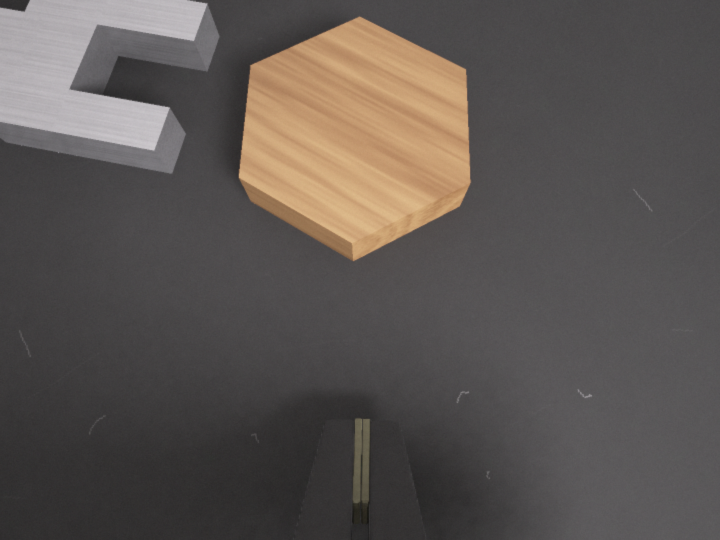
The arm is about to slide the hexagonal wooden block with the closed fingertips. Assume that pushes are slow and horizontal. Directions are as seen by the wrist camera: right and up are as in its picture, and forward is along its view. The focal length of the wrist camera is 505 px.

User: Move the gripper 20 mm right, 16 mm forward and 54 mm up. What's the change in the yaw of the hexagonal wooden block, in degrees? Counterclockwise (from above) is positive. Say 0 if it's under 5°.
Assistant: 19

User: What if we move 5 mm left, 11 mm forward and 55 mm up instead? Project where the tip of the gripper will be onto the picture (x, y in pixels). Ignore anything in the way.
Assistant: [341, 171]

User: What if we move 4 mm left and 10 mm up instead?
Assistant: [340, 378]
